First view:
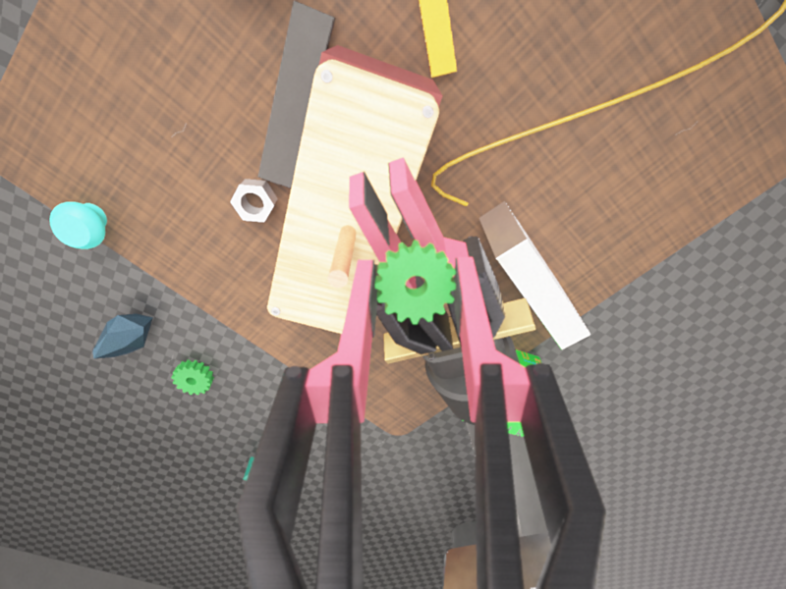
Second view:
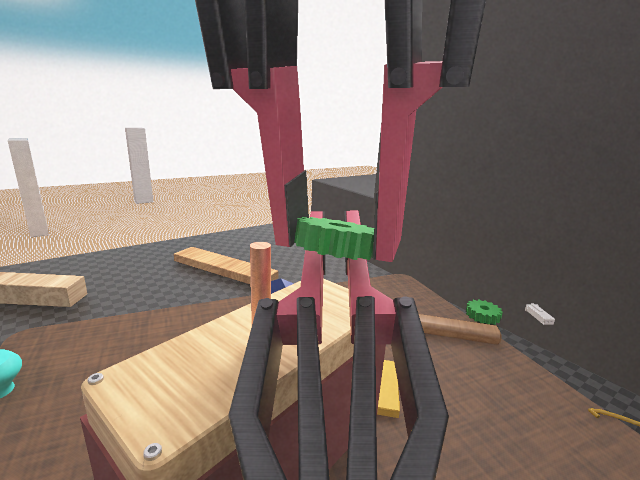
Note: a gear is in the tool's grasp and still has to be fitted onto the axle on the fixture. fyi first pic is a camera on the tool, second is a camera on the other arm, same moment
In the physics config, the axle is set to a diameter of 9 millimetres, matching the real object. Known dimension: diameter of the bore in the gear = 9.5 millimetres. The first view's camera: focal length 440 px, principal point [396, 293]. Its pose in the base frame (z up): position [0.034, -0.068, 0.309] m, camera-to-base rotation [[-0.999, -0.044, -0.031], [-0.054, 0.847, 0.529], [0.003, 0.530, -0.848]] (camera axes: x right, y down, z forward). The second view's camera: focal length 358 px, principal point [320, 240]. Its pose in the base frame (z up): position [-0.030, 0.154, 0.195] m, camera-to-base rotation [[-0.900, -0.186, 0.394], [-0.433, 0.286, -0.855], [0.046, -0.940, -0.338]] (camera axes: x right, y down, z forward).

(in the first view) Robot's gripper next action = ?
Swing the gear's back end 11 deg away from the camera, pivoting on its leading end. Move the gear 0.0338 m left and 0.0057 m away from the camera. Then guide it straight on.
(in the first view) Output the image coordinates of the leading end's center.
[414, 278]
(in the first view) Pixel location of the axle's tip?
[337, 279]
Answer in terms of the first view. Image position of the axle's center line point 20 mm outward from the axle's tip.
[332, 303]
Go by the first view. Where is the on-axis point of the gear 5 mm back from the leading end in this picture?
[415, 282]
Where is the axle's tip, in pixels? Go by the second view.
[260, 245]
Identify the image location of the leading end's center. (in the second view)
[336, 248]
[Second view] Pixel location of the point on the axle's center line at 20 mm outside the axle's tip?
[259, 200]
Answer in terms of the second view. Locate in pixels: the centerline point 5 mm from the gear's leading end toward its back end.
[338, 236]
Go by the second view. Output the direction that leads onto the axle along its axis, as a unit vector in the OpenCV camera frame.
[-0.05, 0.94, 0.34]
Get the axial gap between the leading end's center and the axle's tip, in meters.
0.0041
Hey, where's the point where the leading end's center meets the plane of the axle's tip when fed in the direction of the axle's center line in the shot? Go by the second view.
[335, 257]
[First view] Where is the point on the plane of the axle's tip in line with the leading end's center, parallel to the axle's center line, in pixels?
[414, 274]
